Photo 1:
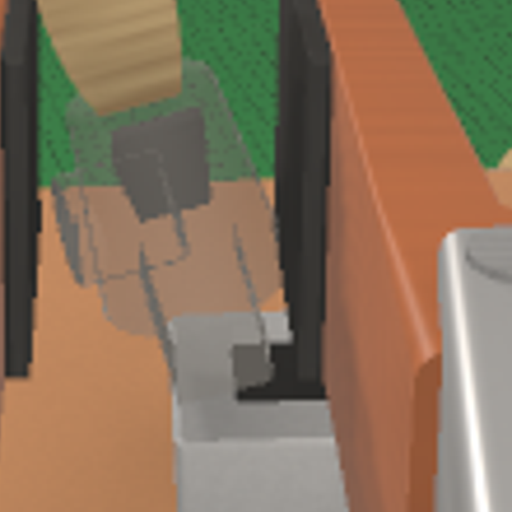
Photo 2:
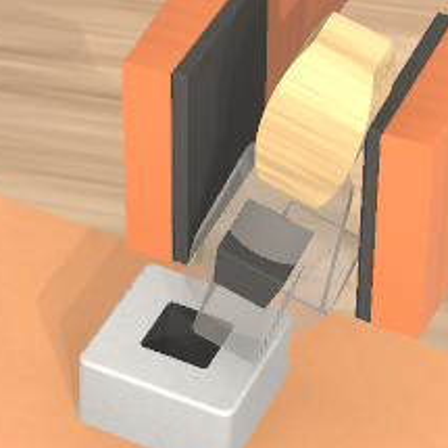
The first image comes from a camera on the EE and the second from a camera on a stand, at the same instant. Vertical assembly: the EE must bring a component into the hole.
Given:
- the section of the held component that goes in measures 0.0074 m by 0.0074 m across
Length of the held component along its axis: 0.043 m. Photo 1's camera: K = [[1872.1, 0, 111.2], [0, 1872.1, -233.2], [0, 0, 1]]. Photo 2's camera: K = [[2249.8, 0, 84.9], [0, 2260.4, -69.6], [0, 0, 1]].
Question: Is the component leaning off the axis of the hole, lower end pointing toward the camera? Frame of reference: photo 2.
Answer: No
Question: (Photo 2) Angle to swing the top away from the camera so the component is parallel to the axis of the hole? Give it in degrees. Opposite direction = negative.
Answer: 8.8
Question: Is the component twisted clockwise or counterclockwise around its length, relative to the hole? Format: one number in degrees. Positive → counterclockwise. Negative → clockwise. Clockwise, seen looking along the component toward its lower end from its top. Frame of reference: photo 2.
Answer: 0.7
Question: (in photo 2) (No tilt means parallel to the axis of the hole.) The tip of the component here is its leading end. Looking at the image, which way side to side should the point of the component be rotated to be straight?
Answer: Right
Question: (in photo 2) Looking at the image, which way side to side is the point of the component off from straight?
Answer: Left
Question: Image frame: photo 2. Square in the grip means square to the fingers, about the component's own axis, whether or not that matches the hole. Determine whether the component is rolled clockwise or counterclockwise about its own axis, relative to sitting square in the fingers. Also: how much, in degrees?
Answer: 0.2 degrees counterclockwise
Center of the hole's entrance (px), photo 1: (282,371)
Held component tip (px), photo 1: (224,367)
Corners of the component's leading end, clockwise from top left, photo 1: (175,354), (266,330), (274,381), (179,406)
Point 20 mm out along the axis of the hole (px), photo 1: (277,139)
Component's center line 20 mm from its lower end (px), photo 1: (151,133)
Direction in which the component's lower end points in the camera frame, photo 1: [0.28, 0.94, 0.21]
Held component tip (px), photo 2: (236,324)
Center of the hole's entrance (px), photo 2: (187,334)
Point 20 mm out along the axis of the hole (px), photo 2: (197,184)
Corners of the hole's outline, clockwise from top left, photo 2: (169,300), (235,324), (206,370), (138,345)
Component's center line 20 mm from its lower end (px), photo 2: (287,200)
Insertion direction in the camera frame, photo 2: [-0.02, 0.84, 0.55]
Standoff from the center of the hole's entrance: 2 mm
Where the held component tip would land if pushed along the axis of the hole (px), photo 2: (235,337)
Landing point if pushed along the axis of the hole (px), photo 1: (224,388)
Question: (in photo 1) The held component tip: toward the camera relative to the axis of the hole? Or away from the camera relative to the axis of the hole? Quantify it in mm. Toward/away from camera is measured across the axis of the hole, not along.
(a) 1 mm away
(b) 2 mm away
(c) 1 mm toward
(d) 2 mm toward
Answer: d
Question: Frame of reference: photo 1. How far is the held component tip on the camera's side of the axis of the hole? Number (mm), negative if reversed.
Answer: 2
